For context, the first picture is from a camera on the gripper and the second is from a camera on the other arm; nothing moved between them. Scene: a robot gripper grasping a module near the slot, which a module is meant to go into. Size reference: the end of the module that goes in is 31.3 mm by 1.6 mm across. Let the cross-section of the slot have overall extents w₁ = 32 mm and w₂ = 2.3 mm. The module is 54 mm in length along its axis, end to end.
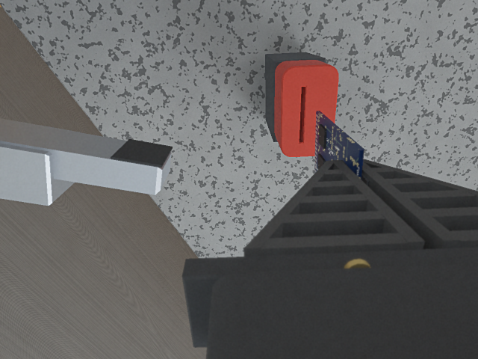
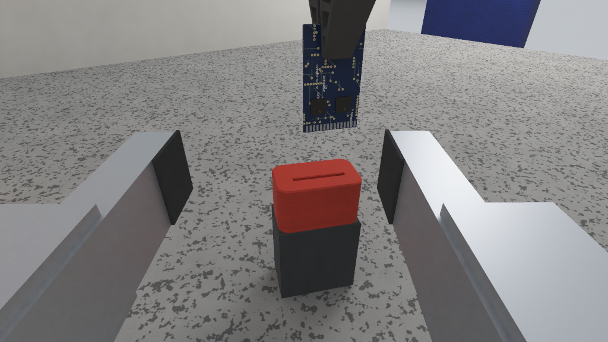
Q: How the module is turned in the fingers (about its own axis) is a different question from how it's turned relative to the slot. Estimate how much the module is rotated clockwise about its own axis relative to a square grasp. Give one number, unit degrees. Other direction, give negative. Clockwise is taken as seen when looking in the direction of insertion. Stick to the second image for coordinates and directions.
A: -2
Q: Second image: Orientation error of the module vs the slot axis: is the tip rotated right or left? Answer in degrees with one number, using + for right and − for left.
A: 1
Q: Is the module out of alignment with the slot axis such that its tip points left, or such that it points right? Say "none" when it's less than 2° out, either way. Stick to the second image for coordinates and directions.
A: none
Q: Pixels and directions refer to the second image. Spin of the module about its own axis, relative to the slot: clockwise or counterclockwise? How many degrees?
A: counterclockwise, 2°
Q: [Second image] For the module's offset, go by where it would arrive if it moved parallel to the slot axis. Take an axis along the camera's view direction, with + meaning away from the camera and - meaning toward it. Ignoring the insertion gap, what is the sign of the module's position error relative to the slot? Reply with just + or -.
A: +
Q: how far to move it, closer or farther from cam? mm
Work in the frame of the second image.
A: closer, 3 mm
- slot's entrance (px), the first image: [302, 115]
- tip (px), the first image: [316, 142]
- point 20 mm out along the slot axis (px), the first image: [310, 125]
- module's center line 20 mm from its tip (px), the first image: [328, 156]
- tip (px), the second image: [330, 129]
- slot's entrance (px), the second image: [318, 176]
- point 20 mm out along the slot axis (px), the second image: [320, 147]
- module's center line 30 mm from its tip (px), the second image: [332, 75]
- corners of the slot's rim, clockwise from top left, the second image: [292, 178], [343, 172], [344, 174], [293, 180]
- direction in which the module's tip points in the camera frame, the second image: [0.00, 0.86, 0.52]
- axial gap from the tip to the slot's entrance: 30 mm
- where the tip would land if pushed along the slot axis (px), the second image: [327, 174]
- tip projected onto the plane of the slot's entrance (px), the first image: [304, 125]
